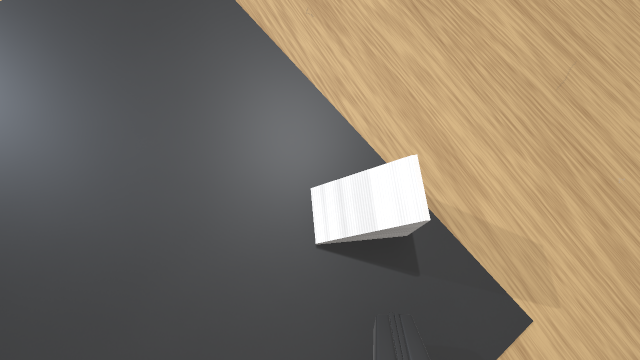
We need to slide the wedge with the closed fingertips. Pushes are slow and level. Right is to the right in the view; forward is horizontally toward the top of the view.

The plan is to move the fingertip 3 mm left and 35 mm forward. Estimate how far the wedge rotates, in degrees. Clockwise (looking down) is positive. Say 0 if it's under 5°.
0
